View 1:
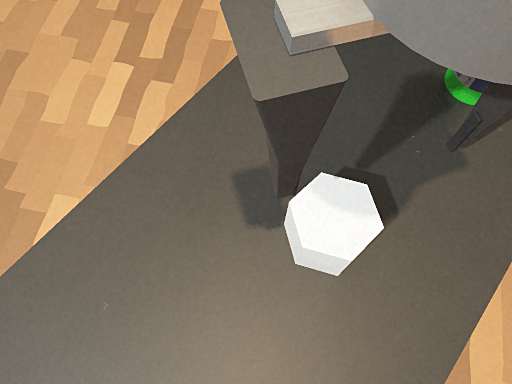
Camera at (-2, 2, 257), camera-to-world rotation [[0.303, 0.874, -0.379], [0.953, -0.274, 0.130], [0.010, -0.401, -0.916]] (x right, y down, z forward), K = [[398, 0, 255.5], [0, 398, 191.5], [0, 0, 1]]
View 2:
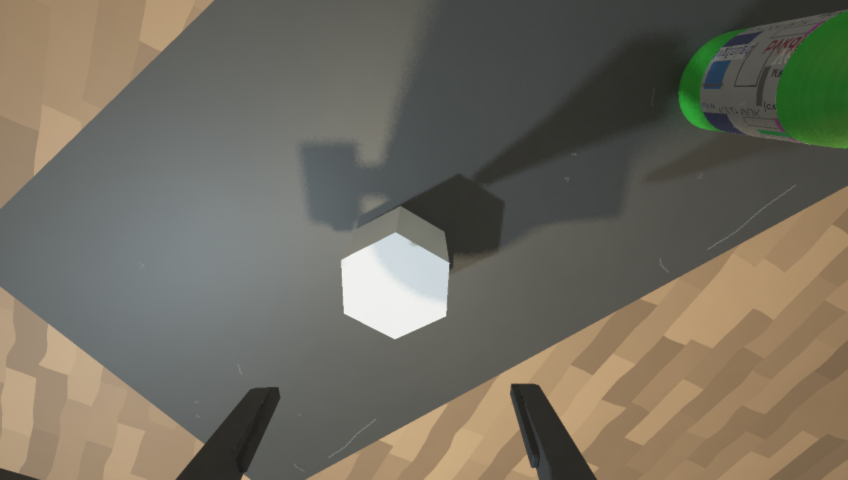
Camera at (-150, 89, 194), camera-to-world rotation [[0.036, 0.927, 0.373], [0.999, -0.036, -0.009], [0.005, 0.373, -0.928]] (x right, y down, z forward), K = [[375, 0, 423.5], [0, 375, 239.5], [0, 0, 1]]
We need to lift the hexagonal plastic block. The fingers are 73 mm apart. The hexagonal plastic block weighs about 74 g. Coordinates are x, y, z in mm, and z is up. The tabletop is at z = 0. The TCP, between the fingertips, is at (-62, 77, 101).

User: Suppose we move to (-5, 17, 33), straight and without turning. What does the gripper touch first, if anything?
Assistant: Nothing

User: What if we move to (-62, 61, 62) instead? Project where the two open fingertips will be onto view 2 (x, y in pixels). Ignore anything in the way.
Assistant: (276, 322) and (453, 319)

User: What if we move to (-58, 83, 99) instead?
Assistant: (303, 398) and (527, 395)
